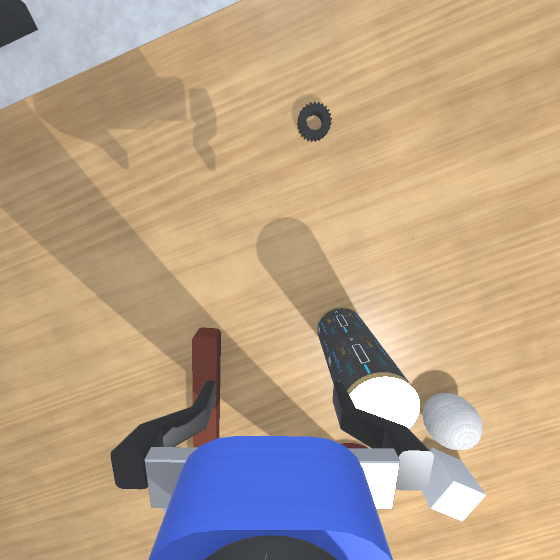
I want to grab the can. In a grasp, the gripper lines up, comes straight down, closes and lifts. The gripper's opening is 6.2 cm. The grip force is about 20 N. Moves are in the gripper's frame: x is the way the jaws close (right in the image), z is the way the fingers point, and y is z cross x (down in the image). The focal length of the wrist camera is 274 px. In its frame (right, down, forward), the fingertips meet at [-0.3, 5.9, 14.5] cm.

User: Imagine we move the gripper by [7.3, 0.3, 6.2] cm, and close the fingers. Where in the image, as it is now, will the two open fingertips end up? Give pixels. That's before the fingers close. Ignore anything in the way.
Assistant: [331, 342] and [413, 343]

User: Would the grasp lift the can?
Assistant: No.

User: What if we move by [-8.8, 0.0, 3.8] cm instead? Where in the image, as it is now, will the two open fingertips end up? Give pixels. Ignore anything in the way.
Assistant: [93, 352] and [188, 353]

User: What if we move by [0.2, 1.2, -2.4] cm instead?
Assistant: [209, 448] and [345, 449]

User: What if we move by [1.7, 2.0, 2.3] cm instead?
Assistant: [252, 394] and [351, 395]

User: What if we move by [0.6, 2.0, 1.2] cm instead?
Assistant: [232, 406] and [337, 407]

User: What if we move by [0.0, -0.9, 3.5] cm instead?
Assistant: [226, 343] and [323, 344]

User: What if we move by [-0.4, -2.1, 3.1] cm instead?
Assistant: [218, 328] and [318, 330]

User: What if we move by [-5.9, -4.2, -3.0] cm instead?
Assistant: [36, 344] and [201, 346]

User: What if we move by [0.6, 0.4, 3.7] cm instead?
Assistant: [237, 360] and [330, 361]
